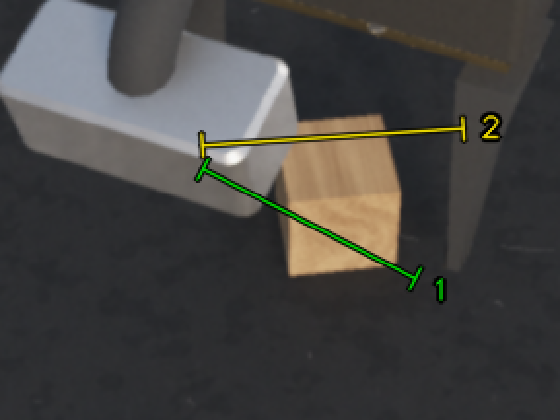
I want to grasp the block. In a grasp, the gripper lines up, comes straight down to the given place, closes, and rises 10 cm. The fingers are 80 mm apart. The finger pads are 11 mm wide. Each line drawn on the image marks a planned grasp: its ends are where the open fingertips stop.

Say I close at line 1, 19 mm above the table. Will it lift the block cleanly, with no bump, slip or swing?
No
